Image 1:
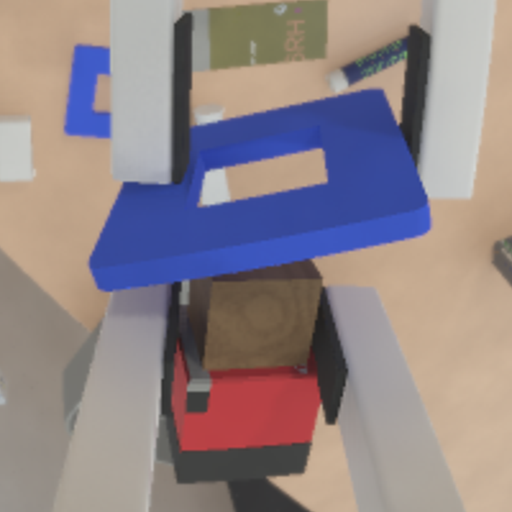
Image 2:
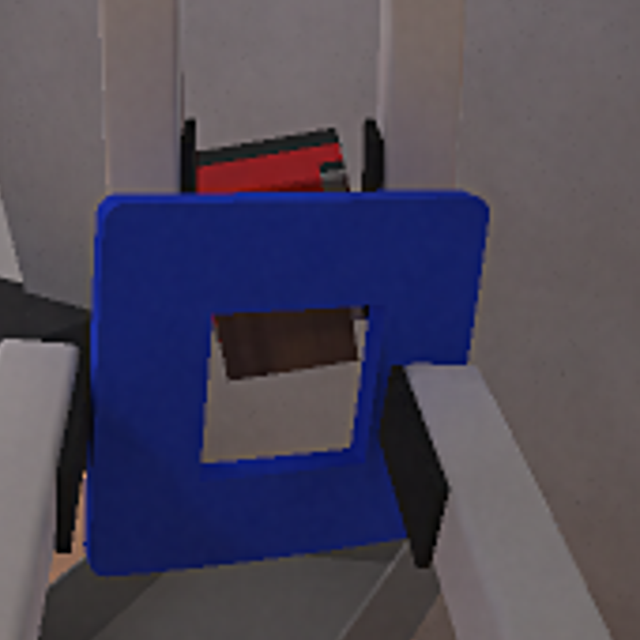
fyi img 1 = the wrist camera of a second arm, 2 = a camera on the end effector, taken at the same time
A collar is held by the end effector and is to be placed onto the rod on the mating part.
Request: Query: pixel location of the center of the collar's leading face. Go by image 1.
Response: (263,187)
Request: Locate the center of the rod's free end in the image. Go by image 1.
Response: (255,252)
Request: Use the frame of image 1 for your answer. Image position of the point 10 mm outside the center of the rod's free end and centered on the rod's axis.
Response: (262,200)
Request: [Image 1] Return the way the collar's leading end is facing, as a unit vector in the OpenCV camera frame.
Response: [0.26, 0.91, 0.31]
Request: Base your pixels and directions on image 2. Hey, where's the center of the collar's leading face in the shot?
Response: (280,379)
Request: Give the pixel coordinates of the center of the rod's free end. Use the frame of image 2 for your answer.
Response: (282,312)
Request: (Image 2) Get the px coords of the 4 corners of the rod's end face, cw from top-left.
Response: (202,261), (340,238), (358,360), (227,381)
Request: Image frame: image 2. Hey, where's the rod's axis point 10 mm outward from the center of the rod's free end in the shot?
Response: (284,345)
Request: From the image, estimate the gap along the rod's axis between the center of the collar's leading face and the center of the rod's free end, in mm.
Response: 10.2
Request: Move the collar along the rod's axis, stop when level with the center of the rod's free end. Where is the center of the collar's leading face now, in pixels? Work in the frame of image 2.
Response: (279,344)
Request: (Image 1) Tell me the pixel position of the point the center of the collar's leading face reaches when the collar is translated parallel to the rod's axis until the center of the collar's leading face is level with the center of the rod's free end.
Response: (256,239)
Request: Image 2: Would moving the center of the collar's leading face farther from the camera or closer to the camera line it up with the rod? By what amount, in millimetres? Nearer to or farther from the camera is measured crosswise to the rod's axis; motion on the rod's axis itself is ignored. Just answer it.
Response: 4.8 mm closer
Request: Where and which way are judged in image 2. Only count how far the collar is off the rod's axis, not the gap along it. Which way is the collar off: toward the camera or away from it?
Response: Away from the camera, 4.8 mm.
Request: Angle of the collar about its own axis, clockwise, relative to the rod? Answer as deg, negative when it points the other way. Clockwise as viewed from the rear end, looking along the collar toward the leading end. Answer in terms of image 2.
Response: 15
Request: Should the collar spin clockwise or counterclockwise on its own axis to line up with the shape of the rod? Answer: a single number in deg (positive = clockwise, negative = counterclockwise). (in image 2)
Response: -15
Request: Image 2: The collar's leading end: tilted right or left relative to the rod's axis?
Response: Left
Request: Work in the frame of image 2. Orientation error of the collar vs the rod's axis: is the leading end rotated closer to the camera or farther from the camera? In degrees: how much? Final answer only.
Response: 2° farther
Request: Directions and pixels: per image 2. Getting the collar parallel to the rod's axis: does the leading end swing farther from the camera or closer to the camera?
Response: Closer
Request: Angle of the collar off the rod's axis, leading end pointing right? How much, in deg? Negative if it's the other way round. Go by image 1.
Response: 19
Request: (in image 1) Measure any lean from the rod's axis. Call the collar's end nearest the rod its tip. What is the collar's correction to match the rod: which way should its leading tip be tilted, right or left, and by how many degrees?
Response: Left, 19 degrees
